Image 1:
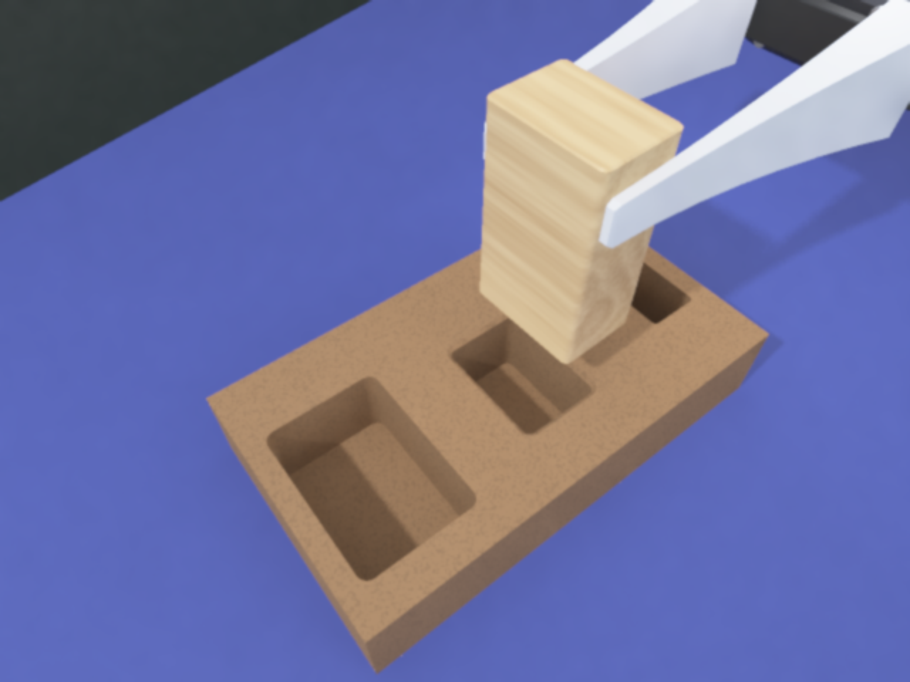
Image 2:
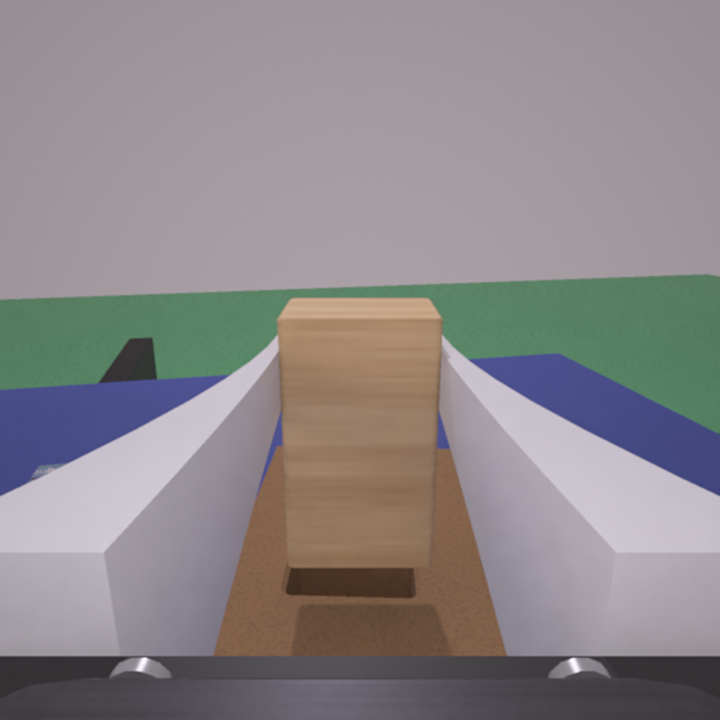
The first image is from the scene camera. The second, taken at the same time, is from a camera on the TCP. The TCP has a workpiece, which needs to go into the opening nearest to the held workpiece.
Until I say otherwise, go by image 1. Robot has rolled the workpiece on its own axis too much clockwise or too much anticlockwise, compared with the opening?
anticlockwise
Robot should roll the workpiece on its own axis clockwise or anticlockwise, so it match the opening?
clockwise
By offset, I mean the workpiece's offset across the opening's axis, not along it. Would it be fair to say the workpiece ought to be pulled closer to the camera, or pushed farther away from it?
pulled
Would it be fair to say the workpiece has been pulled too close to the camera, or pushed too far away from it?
pushed
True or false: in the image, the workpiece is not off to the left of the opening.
True
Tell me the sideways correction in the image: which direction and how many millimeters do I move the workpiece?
Left, 7 mm
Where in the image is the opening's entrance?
(520, 369)
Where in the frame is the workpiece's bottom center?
(551, 305)
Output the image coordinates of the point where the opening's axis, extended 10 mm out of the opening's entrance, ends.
(522, 351)
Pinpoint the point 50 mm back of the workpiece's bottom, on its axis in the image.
(570, 185)
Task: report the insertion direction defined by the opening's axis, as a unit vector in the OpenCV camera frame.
[0.00, 0.63, 0.78]
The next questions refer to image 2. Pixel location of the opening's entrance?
(352, 563)
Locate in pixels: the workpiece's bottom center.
(359, 538)
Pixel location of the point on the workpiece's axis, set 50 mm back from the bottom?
(359, 388)
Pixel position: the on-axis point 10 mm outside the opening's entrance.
(352, 538)
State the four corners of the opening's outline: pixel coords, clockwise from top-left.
(297, 536), (411, 539), (416, 595), (284, 591)
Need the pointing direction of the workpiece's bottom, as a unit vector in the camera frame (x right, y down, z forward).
[0.00, 0.96, 0.29]
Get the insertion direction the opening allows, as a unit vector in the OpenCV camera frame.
[0.00, 0.96, 0.29]
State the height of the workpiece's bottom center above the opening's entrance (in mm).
20 mm
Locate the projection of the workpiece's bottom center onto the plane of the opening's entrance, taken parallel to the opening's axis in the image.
(359, 592)
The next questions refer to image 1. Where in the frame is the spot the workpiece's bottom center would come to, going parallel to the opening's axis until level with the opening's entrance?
(545, 343)
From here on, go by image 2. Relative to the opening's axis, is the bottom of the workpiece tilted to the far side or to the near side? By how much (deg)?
0°
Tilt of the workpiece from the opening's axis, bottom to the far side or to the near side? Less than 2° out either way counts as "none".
none
